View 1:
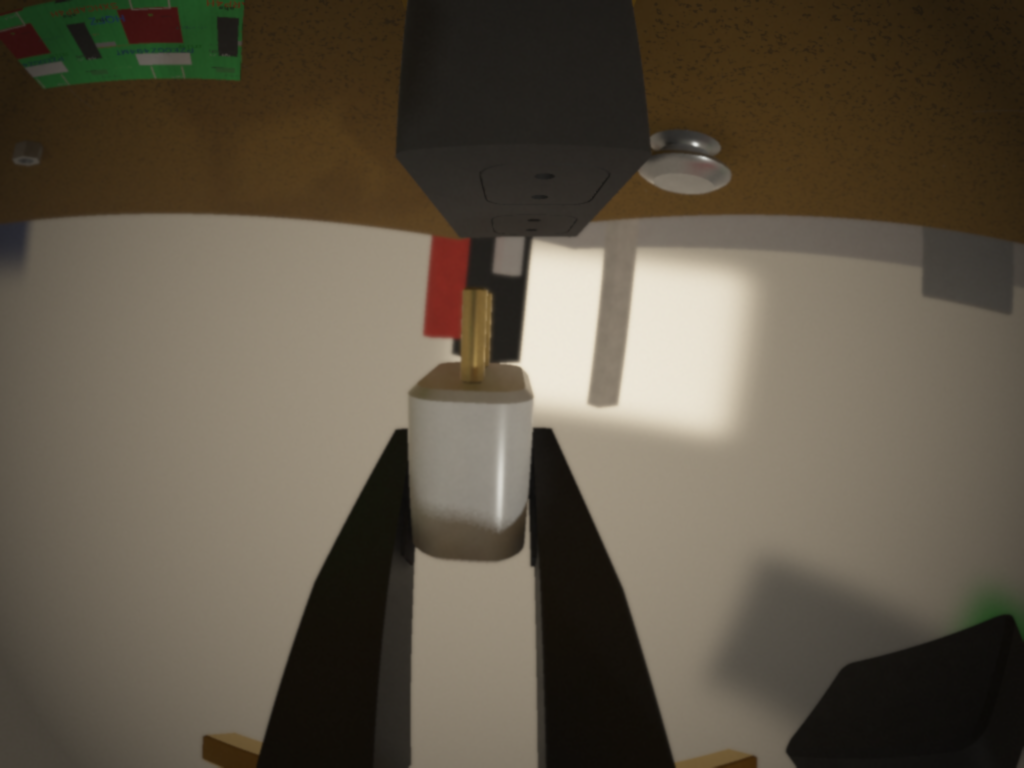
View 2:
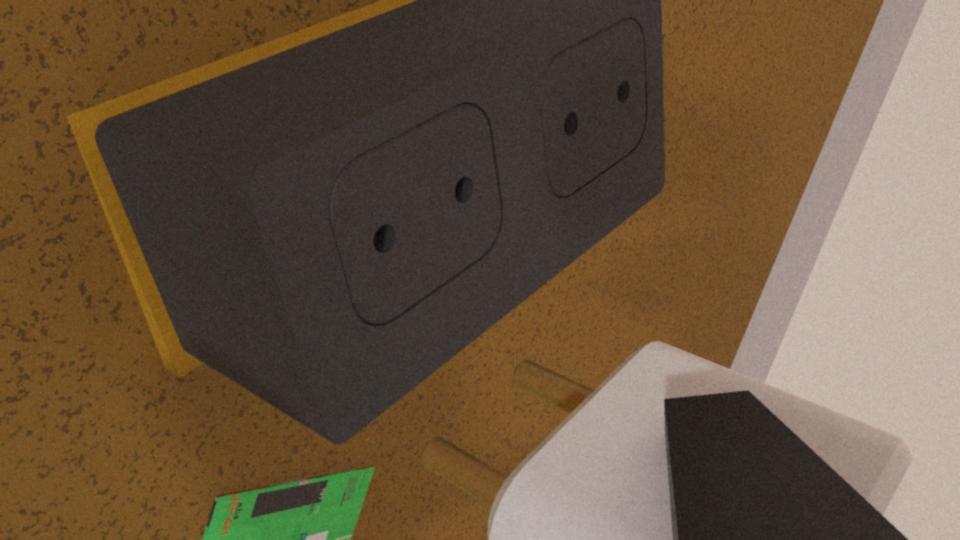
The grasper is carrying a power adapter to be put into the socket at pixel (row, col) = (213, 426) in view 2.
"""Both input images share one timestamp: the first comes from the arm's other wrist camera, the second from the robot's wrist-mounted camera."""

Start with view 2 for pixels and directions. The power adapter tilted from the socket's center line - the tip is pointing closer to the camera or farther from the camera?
closer
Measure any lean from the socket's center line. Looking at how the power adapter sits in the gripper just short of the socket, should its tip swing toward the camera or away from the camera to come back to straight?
Its tip should swing 2° away from the camera.
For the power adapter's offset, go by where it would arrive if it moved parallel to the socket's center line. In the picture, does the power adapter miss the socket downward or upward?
It misses downward in the picture.
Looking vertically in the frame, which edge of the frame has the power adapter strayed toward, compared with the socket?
The bottom edge
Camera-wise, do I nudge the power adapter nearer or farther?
farther
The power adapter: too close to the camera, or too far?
Too close
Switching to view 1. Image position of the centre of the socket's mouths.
(541, 187)
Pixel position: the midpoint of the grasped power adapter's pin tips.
(479, 289)
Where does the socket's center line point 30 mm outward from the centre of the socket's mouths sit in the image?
(543, 303)
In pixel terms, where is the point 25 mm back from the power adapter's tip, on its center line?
(475, 411)
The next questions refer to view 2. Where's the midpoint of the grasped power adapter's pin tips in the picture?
(477, 409)
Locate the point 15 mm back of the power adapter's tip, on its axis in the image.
(565, 456)
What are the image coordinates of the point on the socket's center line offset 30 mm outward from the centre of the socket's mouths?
(573, 257)
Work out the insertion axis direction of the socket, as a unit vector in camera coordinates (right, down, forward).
[-0.74, -0.25, 0.62]
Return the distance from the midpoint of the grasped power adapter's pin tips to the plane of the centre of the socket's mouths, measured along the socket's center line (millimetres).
27
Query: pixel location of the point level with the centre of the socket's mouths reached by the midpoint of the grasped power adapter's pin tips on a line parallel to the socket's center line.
(352, 347)
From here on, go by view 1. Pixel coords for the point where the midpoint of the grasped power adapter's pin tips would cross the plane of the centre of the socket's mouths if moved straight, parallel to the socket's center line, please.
(478, 161)
